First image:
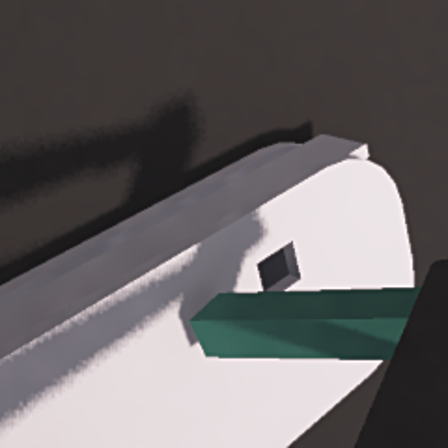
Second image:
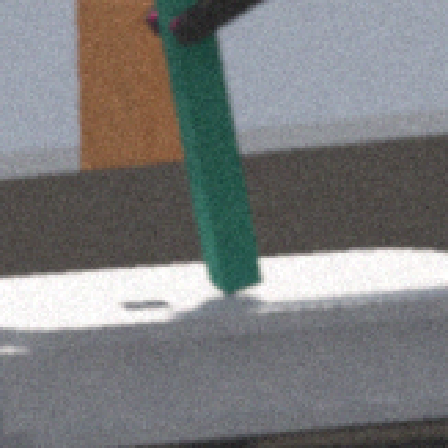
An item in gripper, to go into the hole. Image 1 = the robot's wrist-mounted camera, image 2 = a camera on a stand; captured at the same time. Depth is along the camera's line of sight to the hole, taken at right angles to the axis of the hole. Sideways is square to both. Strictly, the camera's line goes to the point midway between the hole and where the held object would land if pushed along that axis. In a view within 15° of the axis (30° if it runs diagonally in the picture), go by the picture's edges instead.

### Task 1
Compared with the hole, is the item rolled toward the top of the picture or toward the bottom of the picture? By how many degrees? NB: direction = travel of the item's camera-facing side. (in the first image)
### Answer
3° down
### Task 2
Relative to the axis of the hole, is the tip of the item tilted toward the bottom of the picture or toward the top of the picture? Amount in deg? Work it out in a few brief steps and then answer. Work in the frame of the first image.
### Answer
Tip at (210, 324)
30 mm back along its center line: (348, 323)
If it were straight, that would be at (327, 380)
The difference has a component of 60.1 px toward the top of the picture
At about 7.09 px/mm, that's 60.1 / 7.09 = 8.5 mm
Its rear end leans asin(8.5 / 30) = 16° that way, so its tip points toward the bottom of the picture
=> 16° down
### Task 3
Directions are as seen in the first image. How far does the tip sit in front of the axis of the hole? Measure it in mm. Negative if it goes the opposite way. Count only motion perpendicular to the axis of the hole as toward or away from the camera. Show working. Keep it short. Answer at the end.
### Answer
The first image: tip at (210, 324), hole at (279, 271)
The second image: tip at (236, 284), hole at (144, 304)
Let g be the gap along the axis, d the offset away from the first image's camera, and s the offset downward in the first image
s ≈ 12.5 mm
In the first image it looks -7.0 mm out along the axis: 0.68 g + 0.73 d - 0.04 s = -7.0
In the second image it looks 3.2 mm out along the axis: 0.98 g + 0.1 d + 0.16 s = 3.2
Solving: g = 2.4 mm, d = -11.1 mm
=> 11.1
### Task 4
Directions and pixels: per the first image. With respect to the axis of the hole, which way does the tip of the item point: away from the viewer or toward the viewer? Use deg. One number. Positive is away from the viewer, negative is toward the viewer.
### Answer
-1
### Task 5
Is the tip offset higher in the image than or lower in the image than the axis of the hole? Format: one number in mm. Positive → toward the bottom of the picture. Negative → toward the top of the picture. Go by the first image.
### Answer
12.5
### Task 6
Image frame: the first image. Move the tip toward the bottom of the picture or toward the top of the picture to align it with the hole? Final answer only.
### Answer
Up
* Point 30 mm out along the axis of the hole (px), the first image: (393, 315)
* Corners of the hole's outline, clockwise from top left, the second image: (114, 302), (160, 298), (175, 307), (128, 311)
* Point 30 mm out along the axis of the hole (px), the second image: (140, 132)
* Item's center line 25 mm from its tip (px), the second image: (211, 153)
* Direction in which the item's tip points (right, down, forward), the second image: [0.17, 0.89, 0.42]
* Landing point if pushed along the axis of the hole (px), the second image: (236, 297)
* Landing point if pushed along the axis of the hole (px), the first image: (202, 320)
